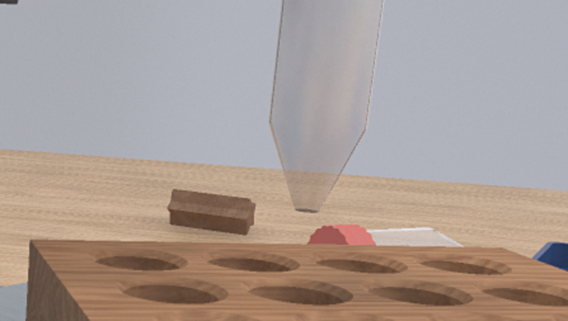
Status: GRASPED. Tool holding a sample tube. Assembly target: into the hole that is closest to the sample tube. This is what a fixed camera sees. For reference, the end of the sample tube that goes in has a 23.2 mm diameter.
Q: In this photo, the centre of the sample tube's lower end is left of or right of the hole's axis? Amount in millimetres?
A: right, 0.2 mm
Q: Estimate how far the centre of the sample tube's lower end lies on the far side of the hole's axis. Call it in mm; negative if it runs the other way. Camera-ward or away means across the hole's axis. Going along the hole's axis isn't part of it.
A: -0.2
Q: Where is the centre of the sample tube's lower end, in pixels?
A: (306, 210)
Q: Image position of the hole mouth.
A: (296, 290)
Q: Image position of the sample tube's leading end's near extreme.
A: (306, 212)
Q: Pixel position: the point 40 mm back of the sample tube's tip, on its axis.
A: (327, 44)
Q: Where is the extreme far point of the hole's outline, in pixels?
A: (297, 279)
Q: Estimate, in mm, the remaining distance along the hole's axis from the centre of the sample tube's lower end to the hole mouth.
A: 20.4 mm
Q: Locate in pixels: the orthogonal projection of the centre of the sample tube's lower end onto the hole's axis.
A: (305, 210)
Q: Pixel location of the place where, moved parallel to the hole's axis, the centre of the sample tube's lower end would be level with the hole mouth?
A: (297, 290)
